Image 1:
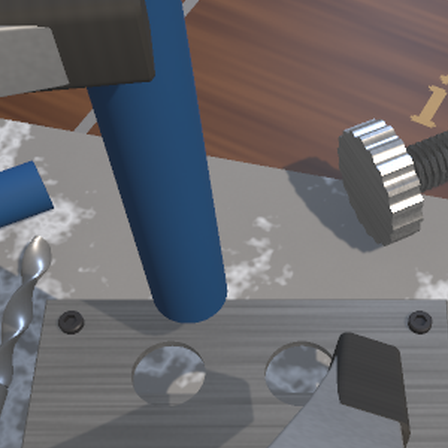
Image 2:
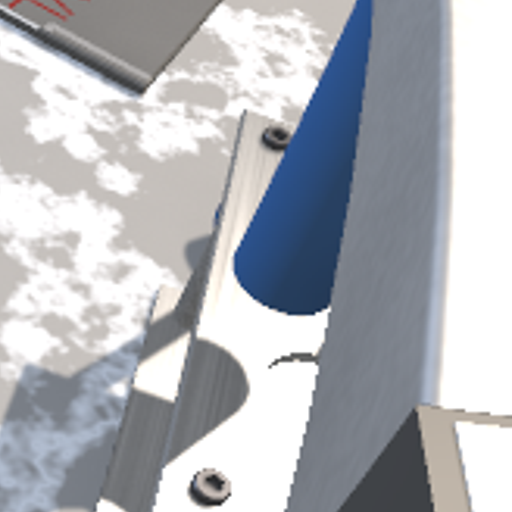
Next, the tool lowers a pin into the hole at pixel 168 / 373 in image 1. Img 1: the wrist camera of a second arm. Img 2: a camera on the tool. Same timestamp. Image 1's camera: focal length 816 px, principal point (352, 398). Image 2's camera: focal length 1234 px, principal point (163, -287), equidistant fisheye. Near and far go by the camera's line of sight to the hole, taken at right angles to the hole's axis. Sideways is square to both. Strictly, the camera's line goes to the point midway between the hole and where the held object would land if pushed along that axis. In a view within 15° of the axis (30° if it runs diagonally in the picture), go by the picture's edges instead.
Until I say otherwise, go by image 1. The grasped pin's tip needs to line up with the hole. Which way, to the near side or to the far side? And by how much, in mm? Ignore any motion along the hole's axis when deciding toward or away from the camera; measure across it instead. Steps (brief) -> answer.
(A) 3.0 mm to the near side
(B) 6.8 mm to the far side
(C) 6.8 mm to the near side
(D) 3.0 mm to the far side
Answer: Image 1: tip at (190, 291), hole at (168, 373)
Image 2: tip at (284, 275), hole at (315, 394)
Let g be the gap along the axis, d the offset away from image 1's camera, and s the offset to the right in image 1
s ≈ 7.7 mm
In image 1 it looks 11.5 mm out along the axis: 0.49 g + 0.87 d - 0.05 s = 11.5
In image 2 it looks 9.7 mm out along the axis: 0.7 g - 0.45 d + 0.56 s = 9.7
Solving: g = 12.1 mm, d = 6.8 mm
Answer: C
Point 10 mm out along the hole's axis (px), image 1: (157, 345)
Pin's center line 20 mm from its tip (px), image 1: (172, 215)
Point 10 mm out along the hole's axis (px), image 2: (349, 342)
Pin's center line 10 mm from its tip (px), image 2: (318, 213)
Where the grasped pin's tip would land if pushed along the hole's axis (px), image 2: (247, 341)
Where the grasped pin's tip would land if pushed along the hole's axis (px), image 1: (200, 328)
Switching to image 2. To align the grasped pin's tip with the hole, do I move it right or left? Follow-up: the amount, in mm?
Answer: 10.1 mm right
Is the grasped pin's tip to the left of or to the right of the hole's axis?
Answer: Left
